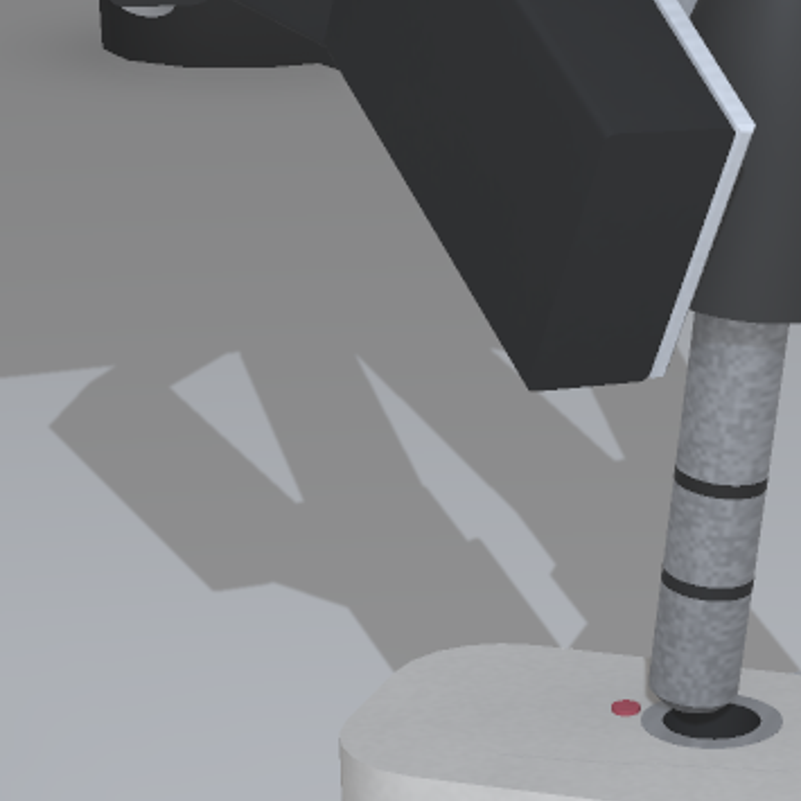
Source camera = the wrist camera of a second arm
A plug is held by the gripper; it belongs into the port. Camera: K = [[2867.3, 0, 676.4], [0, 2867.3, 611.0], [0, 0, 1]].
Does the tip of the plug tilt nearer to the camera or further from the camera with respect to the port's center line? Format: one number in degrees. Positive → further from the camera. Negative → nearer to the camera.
3
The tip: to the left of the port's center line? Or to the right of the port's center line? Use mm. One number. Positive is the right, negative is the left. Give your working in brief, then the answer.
Tip at [691, 699], port at [711, 720]
Gap along the axis ≈ 0.4 mm
Pushed straight in, it lands at [691, 704]
Its miss has a component of 20.5 px to the left
Scale that way ≈ 14.34 px/mm
Offset = 20.5 / 14.34 = 1.4 mm
Answer: -1.4
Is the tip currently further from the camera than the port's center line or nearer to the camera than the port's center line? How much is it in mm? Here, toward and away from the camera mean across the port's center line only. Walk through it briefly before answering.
Tip at [691, 699], port at [711, 720]
Gap along the axis ≈ 0.4 mm
Pushed straight in, it lands at [691, 704]
Its miss has a component of 15.6 px further from the camera
Scale that way ≈ 5.58 px/mm
Offset = 15.6 / 5.58 = 2.8 mm
Answer: 2.8 mm further
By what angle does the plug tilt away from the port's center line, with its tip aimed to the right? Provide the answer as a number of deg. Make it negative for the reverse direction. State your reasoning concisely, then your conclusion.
Tip at [691, 699]
30 mm back along its center line: [745, 291]
If it were straight, that would be at [694, 281]
The difference has a component of 51.2 px to the right
At about 15.12 px/mm, that's 51.2 / 15.12 = 3.4 mm
Its back end leans asin(3.4 / 30) = 7° that way, so its tip points to the left
Answer: -7
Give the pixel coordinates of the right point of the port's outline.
[761, 721]
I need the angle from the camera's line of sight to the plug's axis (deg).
64
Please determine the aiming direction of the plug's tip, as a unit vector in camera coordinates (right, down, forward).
[-0.12, 0.91, 0.40]
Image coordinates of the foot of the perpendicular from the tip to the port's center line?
[711, 714]
